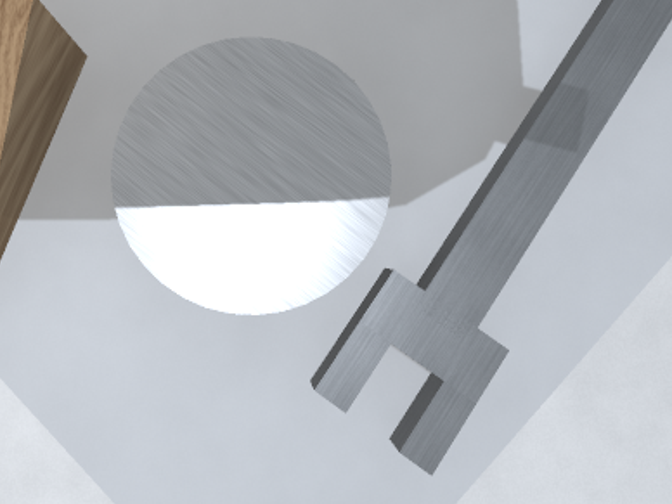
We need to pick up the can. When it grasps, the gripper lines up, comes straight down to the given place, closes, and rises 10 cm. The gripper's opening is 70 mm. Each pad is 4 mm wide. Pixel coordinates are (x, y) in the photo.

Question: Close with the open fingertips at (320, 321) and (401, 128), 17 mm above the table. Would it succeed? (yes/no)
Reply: no
